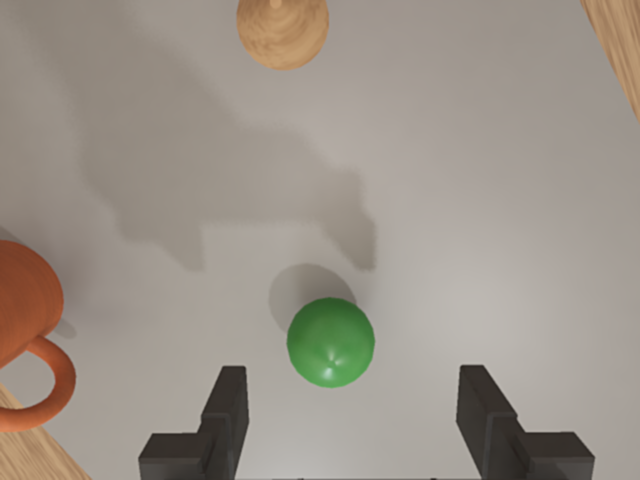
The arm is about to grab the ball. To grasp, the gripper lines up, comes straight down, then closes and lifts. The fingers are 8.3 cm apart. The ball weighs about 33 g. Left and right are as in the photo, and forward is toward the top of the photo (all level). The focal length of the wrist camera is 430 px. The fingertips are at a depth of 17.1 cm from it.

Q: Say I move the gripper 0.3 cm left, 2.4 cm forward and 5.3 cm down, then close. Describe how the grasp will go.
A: A finger catches its edge, and pushes it aside.

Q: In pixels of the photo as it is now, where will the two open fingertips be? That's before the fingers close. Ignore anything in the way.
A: [257, 290] and [422, 289]

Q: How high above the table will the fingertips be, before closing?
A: 3.0 cm

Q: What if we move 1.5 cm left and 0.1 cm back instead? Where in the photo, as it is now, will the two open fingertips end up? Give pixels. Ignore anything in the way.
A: [211, 396] and [419, 395]

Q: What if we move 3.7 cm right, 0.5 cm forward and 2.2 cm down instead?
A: [338, 355] and [525, 354]
